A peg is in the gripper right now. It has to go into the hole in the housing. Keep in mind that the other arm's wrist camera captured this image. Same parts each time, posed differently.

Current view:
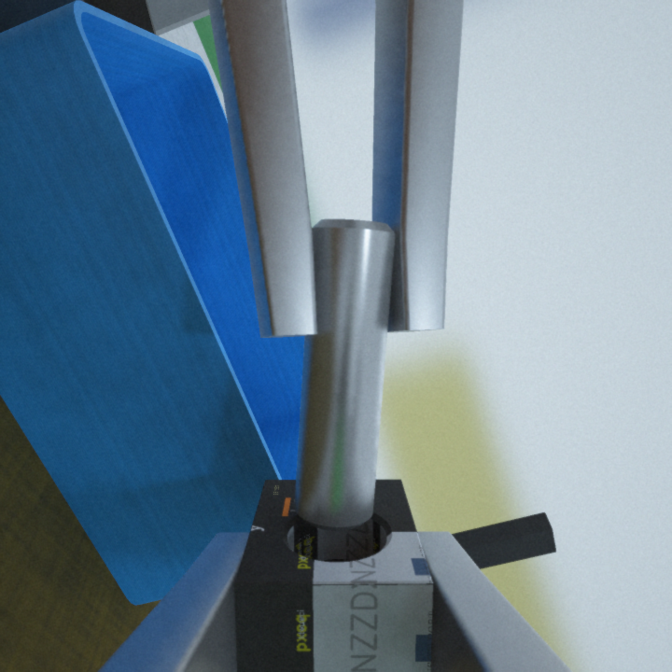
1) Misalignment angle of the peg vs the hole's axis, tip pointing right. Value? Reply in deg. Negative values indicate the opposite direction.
-4
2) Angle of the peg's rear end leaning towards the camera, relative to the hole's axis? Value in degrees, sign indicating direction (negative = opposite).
-1
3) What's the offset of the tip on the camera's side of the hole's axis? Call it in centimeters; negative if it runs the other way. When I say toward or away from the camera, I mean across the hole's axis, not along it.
-0.6
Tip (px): [333, 515]
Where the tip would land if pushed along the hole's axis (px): [333, 518]
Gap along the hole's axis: 0.1 cm

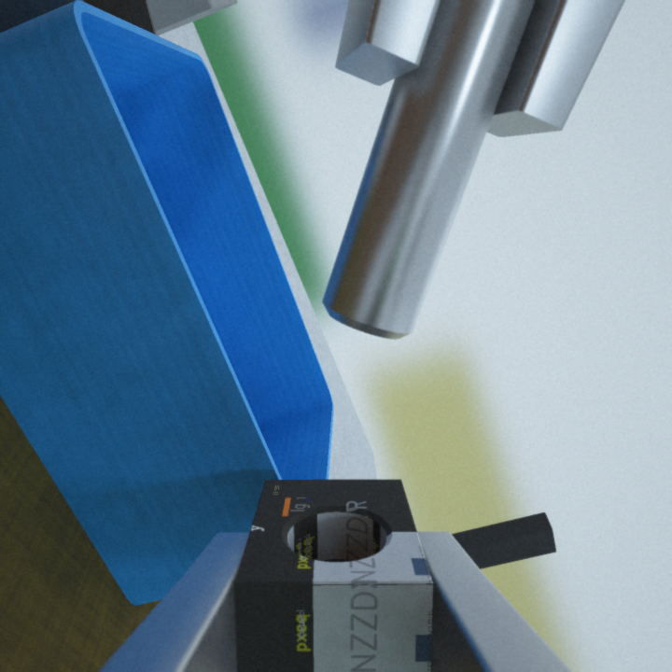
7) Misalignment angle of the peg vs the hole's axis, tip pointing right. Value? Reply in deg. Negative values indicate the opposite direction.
-18
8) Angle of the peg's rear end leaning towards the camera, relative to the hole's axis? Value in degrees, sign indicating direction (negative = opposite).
4
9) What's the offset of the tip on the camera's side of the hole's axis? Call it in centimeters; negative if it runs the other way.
0.9
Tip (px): [364, 325]
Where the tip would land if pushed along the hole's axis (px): [363, 553]
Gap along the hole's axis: 5.0 cm

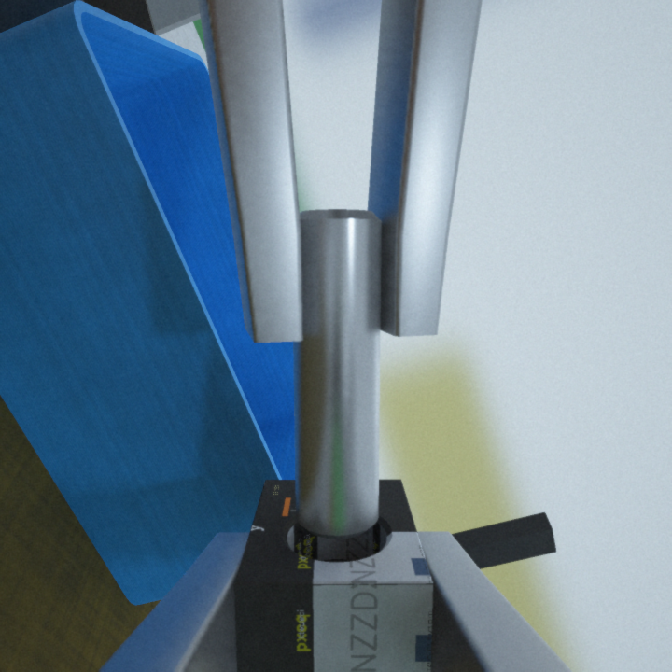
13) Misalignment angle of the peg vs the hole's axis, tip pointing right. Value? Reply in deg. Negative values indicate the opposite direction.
0
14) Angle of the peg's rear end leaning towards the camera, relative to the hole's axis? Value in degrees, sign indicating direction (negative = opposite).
0
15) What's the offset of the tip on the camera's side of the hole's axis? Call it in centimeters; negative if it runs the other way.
0.0
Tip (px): [337, 522]
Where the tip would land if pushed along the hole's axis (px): [337, 531]
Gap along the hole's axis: 0.2 cm

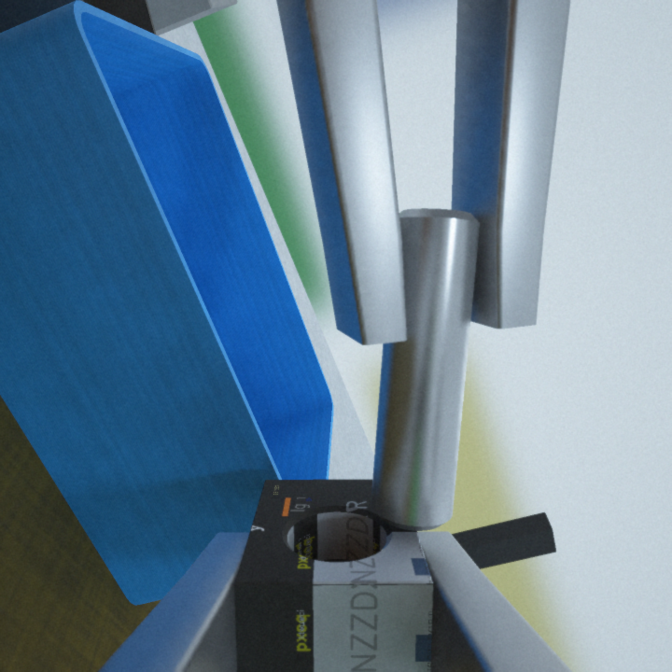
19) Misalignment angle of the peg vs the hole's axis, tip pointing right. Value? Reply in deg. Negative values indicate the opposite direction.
-4
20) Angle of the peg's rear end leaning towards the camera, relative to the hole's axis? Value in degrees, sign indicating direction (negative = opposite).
-2
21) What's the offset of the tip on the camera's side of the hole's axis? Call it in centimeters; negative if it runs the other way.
-0.4
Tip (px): [410, 515]
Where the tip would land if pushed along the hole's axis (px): [410, 525]
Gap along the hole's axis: 0.3 cm

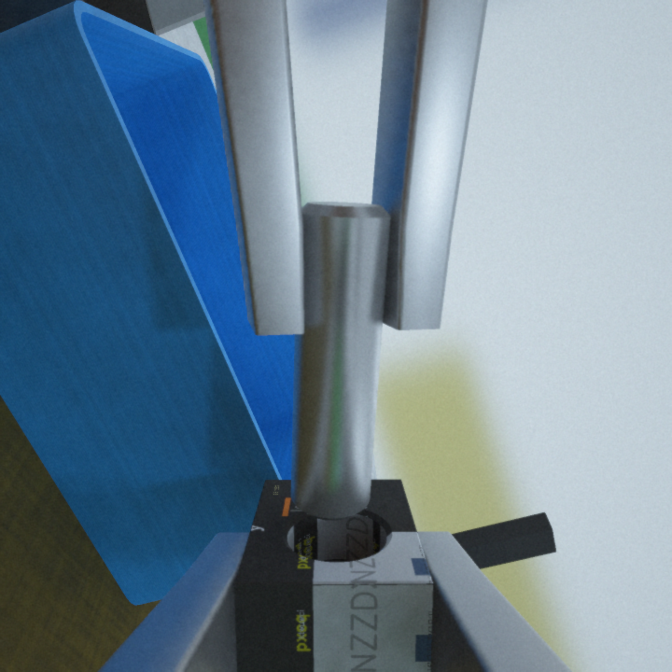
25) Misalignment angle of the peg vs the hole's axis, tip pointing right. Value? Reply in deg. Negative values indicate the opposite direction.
-3
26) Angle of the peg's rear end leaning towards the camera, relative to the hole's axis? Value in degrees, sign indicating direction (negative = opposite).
8
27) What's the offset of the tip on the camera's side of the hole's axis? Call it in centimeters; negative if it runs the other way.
-0.6
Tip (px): [330, 501]
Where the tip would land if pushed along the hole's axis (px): [330, 518]
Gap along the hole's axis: 0.4 cm

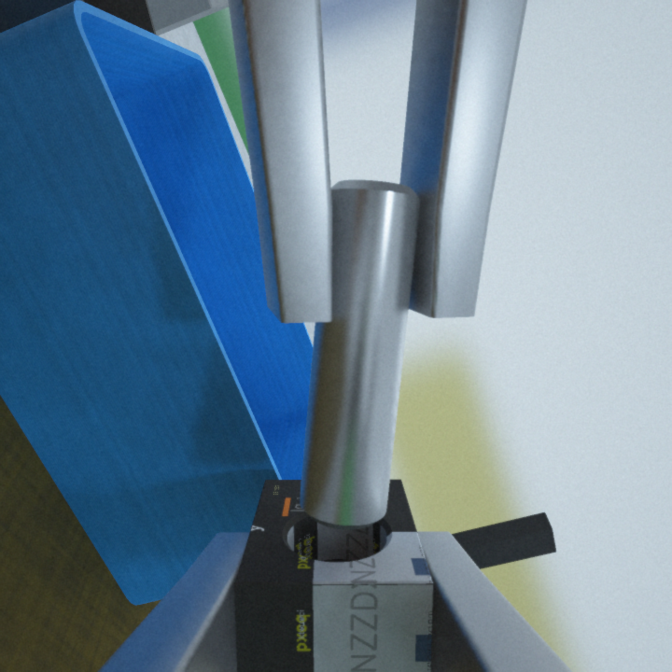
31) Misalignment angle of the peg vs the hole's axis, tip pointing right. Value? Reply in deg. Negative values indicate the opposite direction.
-5
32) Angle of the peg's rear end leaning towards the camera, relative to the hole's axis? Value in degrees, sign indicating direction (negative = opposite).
-1
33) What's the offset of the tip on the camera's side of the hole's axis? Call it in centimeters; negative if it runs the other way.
0.5
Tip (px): [342, 512]
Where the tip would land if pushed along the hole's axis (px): [342, 543]
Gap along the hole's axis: 0.7 cm

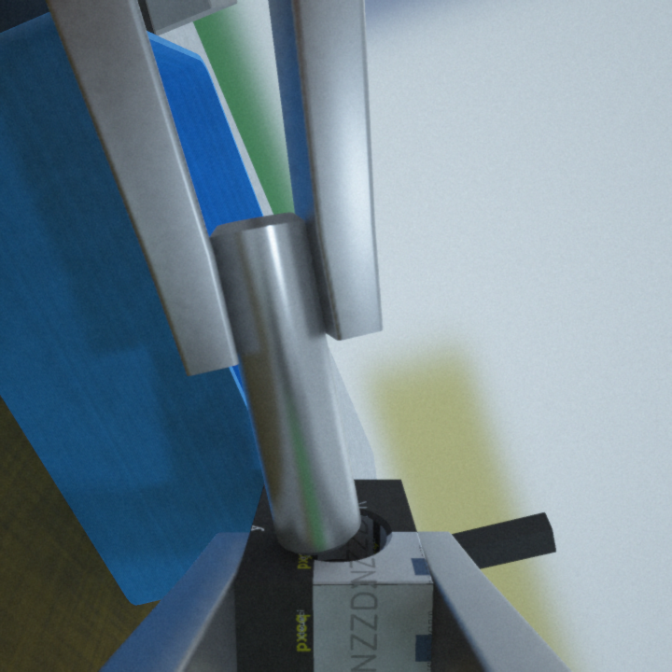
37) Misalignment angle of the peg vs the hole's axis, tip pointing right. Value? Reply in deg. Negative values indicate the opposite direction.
10
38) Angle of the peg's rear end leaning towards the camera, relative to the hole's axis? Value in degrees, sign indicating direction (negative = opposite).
3
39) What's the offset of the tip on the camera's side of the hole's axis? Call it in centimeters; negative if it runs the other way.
0.4
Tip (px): [320, 534]
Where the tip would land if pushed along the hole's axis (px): [320, 540]
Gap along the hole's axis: 0.2 cm

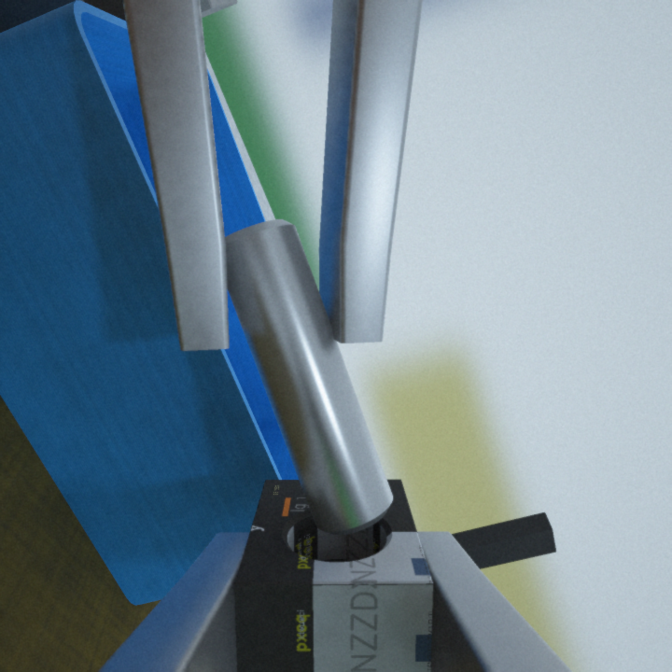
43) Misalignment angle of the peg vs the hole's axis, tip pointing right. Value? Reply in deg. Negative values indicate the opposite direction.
20
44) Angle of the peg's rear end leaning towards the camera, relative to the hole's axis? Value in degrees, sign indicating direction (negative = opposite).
-4
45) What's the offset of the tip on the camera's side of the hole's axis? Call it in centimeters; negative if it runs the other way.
-0.1
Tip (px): [357, 517]
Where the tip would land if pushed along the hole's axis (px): [356, 528]
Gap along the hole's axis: 0.3 cm
